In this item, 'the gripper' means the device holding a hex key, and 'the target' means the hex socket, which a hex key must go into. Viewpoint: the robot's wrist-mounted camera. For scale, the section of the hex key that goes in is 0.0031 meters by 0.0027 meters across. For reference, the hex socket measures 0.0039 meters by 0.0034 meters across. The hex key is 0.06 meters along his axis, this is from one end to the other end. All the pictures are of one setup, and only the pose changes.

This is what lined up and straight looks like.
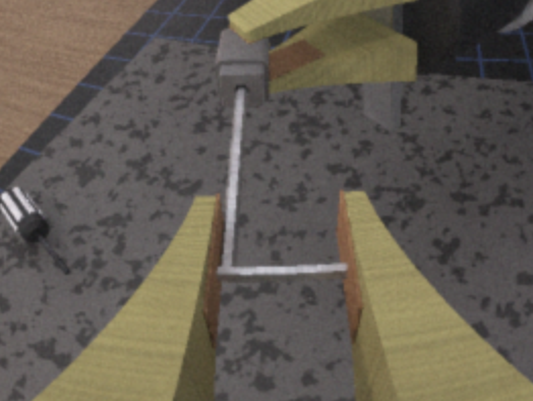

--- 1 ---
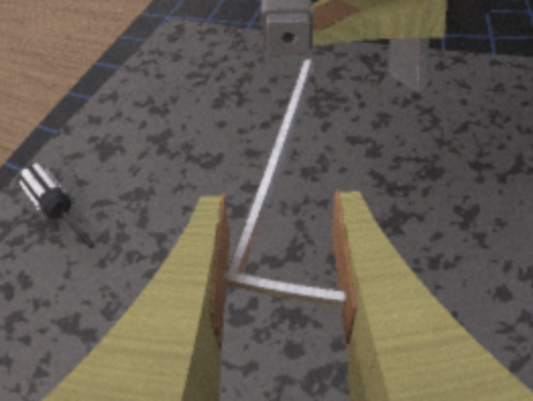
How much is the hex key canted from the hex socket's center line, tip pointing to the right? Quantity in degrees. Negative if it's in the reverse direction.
18.1
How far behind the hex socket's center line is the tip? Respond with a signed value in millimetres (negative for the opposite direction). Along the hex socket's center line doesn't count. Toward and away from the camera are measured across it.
0
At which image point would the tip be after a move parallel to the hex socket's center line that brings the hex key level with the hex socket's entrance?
[304, 36]

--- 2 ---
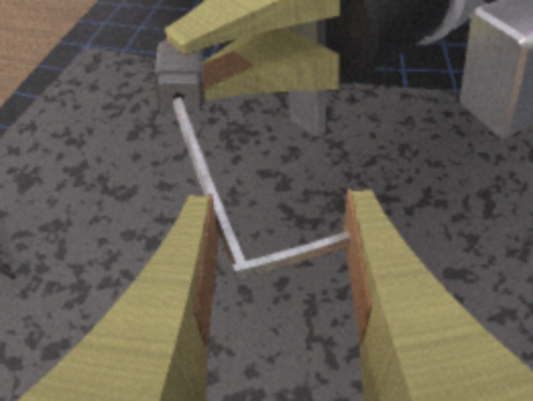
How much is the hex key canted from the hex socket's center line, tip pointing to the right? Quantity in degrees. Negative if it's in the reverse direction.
-11.6
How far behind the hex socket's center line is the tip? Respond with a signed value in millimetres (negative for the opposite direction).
-6
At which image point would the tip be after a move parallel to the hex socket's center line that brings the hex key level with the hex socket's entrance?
[179, 80]

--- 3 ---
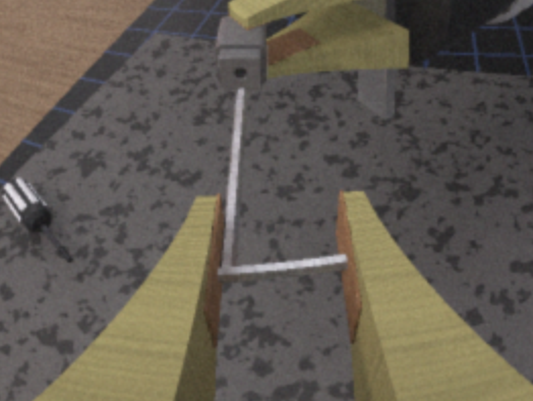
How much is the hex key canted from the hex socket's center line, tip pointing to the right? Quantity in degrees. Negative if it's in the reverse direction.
0.0
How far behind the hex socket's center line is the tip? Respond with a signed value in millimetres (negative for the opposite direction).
0
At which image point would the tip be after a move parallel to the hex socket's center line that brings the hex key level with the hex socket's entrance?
[243, 75]

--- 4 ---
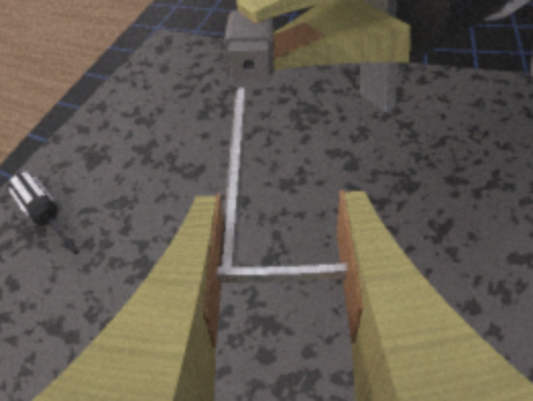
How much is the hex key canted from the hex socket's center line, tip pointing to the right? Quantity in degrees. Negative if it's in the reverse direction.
0.0
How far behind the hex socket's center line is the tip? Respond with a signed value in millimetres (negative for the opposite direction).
0
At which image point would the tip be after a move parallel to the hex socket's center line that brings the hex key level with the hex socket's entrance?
[244, 63]

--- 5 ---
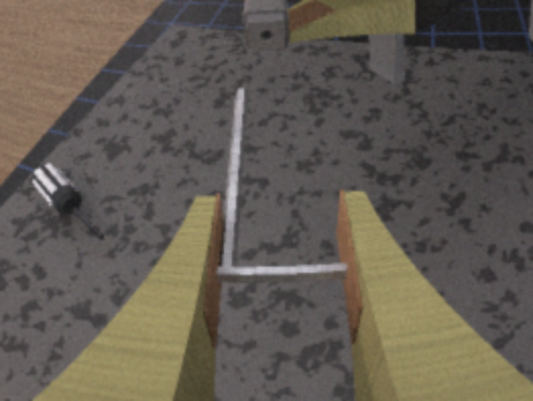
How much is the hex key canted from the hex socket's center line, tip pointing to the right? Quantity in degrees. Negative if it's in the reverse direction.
0.0
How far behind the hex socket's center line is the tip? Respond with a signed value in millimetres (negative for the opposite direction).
2
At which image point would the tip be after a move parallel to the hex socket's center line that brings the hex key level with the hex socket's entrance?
[246, 41]

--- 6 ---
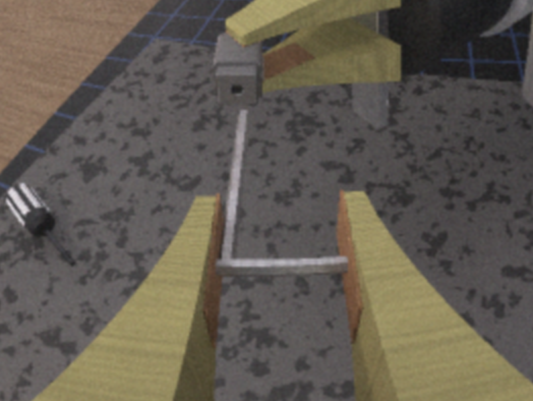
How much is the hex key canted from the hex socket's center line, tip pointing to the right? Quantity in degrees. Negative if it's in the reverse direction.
1.5
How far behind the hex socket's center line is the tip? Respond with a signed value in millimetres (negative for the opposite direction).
0
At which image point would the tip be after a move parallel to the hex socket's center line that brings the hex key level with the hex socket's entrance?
[246, 89]

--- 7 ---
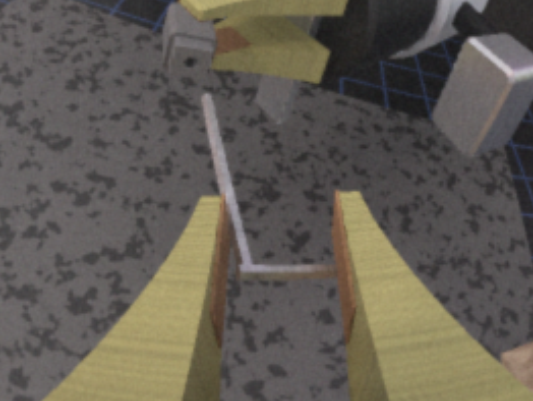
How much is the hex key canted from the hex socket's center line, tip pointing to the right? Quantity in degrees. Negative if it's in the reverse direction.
-1.5
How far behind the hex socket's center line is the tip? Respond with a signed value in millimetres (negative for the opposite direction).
1
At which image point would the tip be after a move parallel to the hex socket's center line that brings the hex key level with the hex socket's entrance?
[201, 65]
